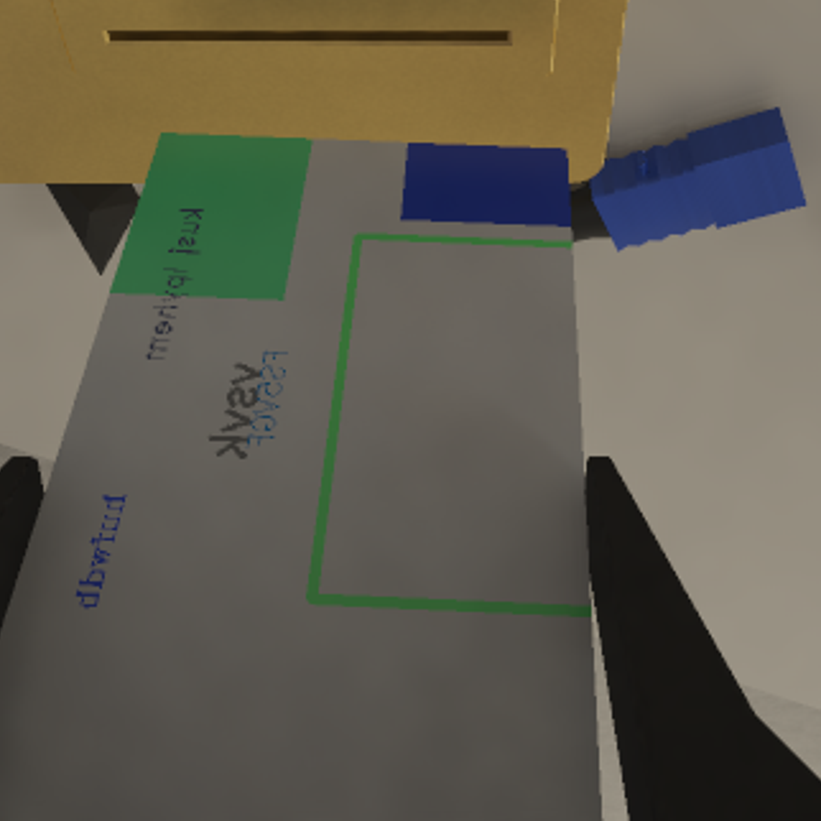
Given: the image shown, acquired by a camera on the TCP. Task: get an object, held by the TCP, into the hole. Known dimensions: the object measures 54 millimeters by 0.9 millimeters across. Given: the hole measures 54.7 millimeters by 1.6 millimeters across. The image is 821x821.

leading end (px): (363, 142)
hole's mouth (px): (308, 38)
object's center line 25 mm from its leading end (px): (344, 286)
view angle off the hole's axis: 39°
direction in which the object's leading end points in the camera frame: [0.04, -0.72, 0.69]
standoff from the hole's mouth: 0.013 m
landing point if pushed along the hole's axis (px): (368, 76)
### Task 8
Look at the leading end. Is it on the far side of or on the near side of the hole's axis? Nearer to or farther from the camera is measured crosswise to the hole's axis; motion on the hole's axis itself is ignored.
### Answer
far side
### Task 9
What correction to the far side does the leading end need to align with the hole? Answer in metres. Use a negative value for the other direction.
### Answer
-0.006
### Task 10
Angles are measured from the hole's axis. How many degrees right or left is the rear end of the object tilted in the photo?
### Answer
2° left.
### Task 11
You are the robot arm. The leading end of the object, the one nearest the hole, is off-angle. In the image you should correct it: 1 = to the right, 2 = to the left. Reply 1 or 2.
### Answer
2
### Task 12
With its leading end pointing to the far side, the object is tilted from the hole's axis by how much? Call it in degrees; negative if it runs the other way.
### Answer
+1
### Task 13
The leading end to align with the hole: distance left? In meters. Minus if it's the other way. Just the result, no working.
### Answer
+0.009
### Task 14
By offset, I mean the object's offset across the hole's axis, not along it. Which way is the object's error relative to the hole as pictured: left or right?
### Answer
Right
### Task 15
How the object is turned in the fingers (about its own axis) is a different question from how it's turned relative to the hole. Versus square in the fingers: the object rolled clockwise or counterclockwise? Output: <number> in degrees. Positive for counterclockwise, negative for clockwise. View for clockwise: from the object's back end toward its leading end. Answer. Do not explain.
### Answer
-1
